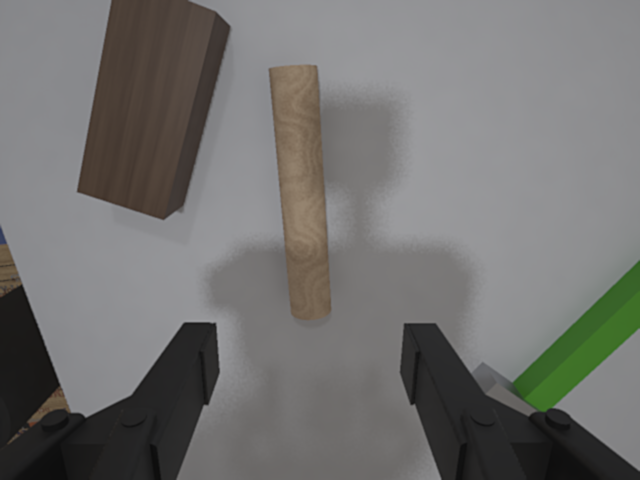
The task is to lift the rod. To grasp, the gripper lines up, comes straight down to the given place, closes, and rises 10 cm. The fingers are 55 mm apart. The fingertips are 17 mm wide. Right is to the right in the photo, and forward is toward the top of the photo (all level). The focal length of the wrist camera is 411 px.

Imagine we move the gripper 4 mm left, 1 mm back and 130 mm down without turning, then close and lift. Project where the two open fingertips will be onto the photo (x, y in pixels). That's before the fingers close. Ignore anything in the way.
[259, 229] and [350, 230]

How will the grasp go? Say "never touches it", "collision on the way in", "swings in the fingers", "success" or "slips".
success

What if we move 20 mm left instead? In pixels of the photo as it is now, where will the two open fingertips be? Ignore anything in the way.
[151, 348] and [335, 348]
